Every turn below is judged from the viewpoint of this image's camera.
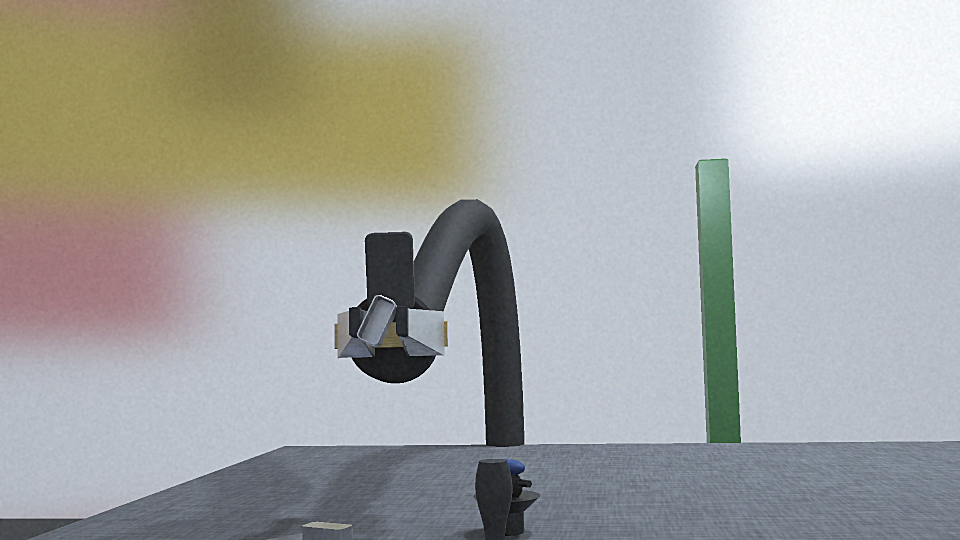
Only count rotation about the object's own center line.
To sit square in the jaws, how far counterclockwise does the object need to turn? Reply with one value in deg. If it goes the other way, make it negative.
+26
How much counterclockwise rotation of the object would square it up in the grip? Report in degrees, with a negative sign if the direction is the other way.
+26
